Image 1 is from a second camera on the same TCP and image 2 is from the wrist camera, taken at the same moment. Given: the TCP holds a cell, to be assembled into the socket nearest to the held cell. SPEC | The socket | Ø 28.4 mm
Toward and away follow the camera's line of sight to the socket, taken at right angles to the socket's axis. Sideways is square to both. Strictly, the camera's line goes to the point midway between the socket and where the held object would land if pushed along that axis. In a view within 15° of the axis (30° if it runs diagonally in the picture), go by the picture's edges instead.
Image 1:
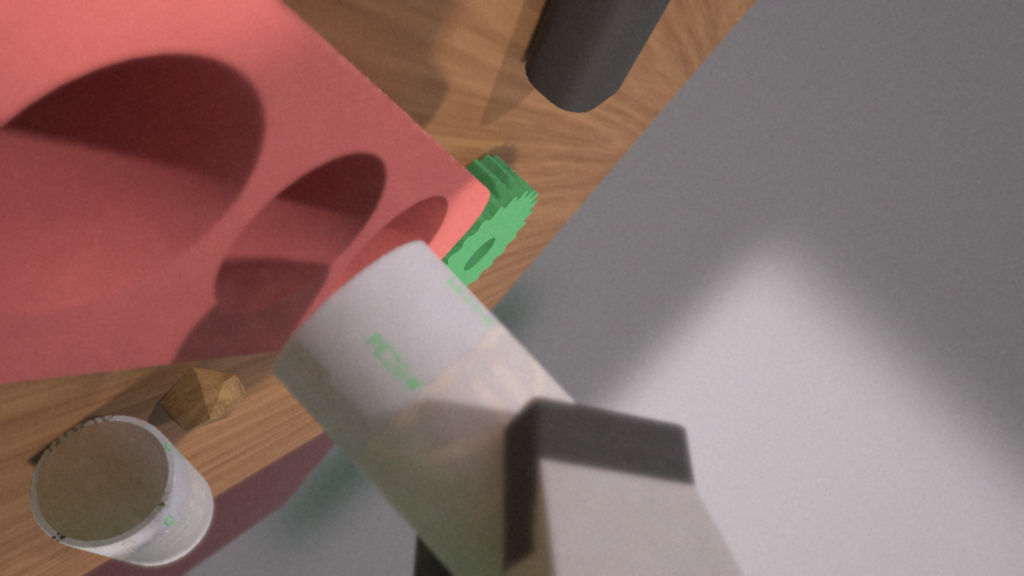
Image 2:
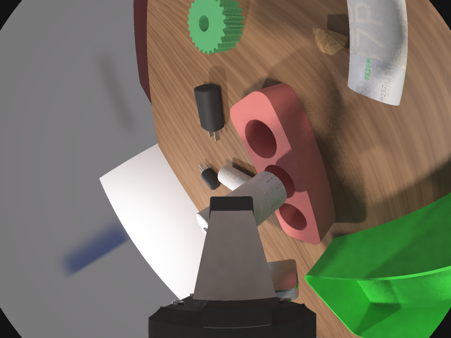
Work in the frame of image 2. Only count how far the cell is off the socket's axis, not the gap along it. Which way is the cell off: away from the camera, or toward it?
toward
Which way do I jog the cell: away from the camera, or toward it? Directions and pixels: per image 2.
away
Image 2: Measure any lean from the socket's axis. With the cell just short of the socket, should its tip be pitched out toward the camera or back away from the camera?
Out toward the camera
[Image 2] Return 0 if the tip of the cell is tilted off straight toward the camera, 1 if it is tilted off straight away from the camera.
1
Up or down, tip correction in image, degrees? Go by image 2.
Up 2°
